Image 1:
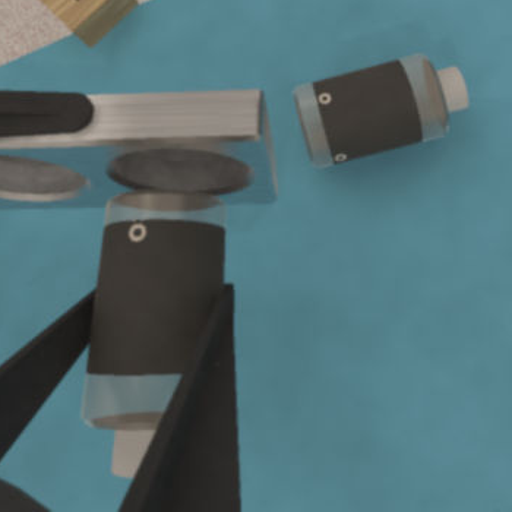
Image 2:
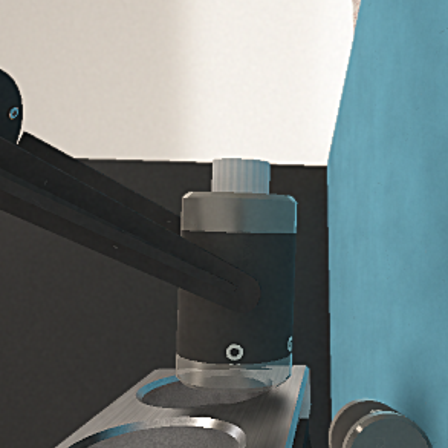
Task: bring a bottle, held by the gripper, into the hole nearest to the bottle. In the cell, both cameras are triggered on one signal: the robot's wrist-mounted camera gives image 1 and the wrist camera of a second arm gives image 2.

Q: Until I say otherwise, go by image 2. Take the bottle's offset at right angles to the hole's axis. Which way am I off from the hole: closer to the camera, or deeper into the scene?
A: Closer to the camera.
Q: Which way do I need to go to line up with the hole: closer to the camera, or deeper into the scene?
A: Deeper into the scene.
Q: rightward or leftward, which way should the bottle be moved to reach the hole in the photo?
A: leftward
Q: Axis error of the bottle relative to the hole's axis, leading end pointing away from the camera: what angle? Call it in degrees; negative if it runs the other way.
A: 0.9
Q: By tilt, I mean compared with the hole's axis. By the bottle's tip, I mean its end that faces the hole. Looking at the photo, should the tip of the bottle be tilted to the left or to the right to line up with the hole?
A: To the right.
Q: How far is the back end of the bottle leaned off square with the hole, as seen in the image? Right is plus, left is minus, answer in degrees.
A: 4.0°
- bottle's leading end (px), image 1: (168, 201)
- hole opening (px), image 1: (182, 175)
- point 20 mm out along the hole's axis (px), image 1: (177, 236)
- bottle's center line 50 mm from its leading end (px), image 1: (155, 363)
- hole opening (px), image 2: (205, 386)
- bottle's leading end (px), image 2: (234, 377)
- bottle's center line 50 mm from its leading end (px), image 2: (239, 236)
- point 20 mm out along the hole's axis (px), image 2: (203, 332)
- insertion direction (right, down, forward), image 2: [0.04, 1.00, -0.03]
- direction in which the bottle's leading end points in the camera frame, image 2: [-0.03, 1.00, -0.02]
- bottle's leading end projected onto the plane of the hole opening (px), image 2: (234, 391)
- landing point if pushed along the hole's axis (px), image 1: (169, 187)
